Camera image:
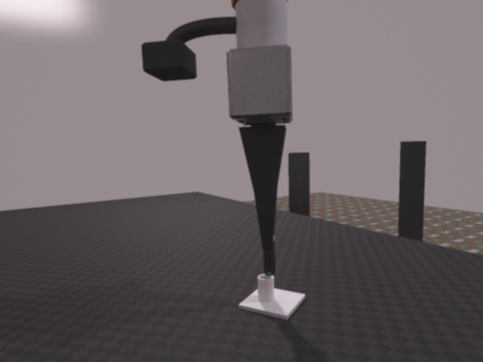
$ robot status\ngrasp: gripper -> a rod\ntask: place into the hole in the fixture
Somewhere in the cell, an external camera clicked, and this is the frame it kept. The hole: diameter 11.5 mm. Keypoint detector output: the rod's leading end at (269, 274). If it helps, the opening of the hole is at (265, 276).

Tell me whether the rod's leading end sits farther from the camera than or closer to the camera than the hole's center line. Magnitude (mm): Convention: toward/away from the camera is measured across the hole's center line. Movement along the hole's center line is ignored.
Unclear from this view: probably between 10 mm closer and 2 mm farther. A closer look or another angle would help.
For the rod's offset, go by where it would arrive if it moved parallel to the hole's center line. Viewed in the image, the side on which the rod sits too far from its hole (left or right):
Right
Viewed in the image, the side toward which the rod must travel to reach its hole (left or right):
Left
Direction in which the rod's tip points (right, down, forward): [0.04, 0.99, 0.12]
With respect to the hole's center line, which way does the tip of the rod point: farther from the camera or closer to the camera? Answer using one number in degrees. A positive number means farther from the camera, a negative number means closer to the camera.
0
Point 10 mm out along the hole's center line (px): (265, 266)
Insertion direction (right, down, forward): [0.03, 0.99, 0.12]
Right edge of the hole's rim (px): (271, 276)
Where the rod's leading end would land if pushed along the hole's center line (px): (269, 277)
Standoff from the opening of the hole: 3 mm
